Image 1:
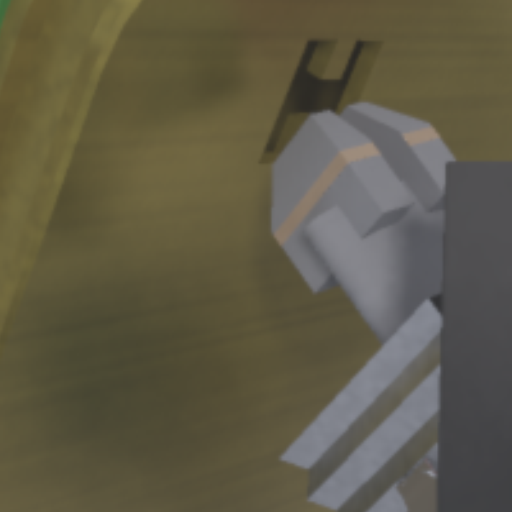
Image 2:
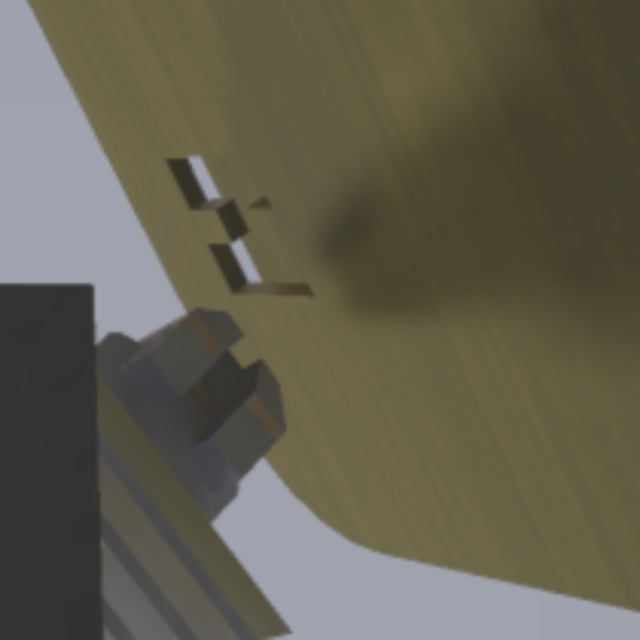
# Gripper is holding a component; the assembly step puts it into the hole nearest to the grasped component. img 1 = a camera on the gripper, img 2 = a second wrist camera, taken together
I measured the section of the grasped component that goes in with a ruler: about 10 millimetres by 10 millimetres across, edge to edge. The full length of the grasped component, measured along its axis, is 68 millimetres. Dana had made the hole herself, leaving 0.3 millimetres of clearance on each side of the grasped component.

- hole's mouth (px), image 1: [322, 101]
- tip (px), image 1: [319, 133]
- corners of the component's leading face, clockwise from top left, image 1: [310, 114], [365, 101], [327, 150], [273, 164]
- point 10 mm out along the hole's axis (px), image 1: [419, 165]
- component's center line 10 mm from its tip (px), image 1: [395, 240]
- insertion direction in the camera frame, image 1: [-0.78, -0.55, 0.30]
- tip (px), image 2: [225, 361]
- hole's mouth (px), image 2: [238, 226]
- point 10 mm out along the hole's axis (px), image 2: [123, 306]
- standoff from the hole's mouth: 5.1 mm
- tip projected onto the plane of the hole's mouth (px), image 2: [282, 321]
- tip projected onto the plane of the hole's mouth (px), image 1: [268, 99]

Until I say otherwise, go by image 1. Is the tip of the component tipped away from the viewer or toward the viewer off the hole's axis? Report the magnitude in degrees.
toward, 7 deg

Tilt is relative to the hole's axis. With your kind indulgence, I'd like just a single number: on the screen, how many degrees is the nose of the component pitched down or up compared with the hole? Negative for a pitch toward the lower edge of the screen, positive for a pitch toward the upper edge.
+20°

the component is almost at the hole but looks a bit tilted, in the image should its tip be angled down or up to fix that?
its tip should be angled down.

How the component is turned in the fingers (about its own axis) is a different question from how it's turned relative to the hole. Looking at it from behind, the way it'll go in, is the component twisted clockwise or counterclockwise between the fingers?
clockwise

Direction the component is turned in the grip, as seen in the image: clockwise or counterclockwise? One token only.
clockwise

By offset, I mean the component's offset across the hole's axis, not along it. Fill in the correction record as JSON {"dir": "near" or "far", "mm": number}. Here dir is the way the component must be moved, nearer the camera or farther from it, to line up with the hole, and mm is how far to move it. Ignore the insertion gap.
{"dir": "far", "mm": 7.0}

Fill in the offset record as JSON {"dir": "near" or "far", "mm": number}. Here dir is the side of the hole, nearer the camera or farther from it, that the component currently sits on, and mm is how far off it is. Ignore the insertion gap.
{"dir": "near", "mm": 7.0}

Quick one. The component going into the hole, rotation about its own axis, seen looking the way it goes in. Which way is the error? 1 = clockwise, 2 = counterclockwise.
2

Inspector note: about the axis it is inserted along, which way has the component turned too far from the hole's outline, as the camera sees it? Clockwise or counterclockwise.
counterclockwise
